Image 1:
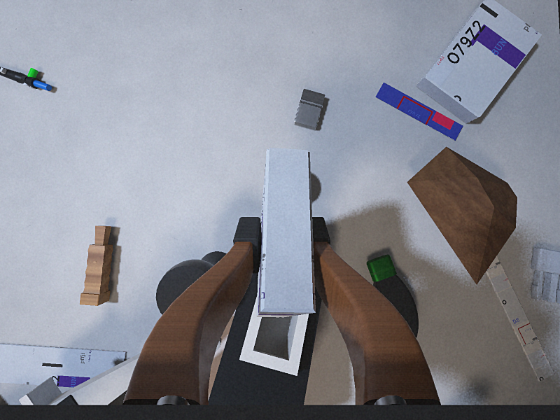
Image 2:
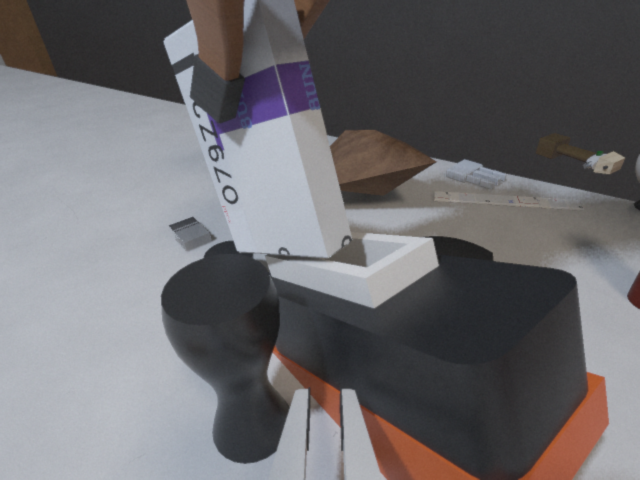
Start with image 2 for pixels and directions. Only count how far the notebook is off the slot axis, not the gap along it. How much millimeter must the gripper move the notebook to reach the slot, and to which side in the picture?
20 mm to the right

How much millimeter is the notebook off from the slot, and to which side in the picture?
20 mm to the left

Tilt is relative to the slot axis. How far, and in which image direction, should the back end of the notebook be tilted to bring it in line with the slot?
2° to the left

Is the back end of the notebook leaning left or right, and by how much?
Right, 2°

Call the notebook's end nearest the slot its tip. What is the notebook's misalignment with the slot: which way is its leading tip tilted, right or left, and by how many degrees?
Left, 2 degrees

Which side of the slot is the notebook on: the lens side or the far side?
the far side

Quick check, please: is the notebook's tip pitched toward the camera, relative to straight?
No
